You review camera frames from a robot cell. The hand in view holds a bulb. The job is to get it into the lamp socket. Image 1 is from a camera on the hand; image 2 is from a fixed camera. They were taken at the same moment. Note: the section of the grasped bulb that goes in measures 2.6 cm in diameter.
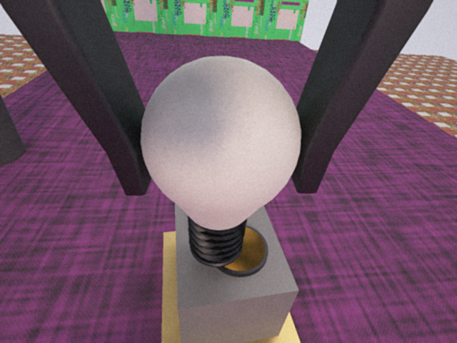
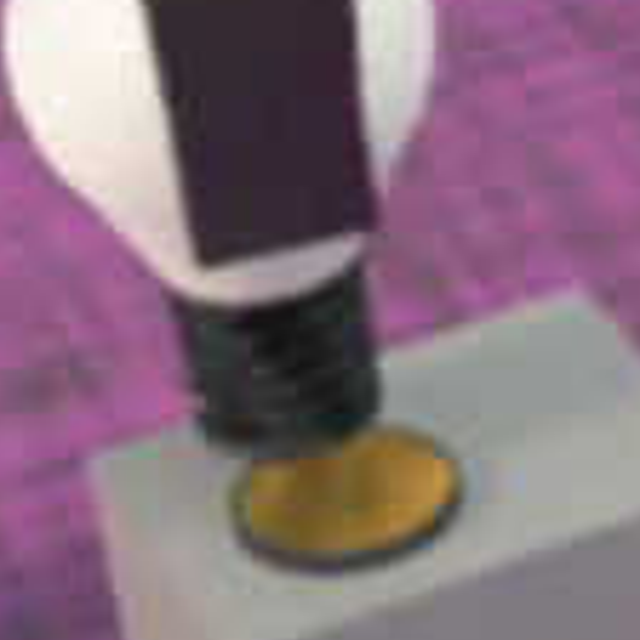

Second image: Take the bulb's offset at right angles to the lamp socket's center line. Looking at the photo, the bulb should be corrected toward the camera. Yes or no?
Yes
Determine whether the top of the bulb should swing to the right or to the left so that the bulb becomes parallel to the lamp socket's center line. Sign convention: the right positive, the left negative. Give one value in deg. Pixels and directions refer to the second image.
0
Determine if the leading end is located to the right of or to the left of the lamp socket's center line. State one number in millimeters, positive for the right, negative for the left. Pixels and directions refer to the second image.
-5.2
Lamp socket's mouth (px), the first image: (238, 246)
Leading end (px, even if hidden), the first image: (216, 244)
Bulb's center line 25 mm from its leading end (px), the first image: (218, 207)
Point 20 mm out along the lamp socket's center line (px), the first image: (242, 219)
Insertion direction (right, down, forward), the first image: [-0.07, 0.80, 0.60]
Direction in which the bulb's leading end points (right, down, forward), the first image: [-0.06, 0.80, 0.60]
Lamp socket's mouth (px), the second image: (344, 490)
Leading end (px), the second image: (290, 413)
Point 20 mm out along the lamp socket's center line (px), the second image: (322, 364)
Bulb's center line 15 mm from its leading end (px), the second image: (272, 318)
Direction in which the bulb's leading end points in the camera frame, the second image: [0.09, 0.84, 0.53]
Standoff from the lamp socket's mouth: 6.2 mm
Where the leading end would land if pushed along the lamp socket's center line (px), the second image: (297, 451)
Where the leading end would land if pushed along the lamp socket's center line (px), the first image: (215, 252)
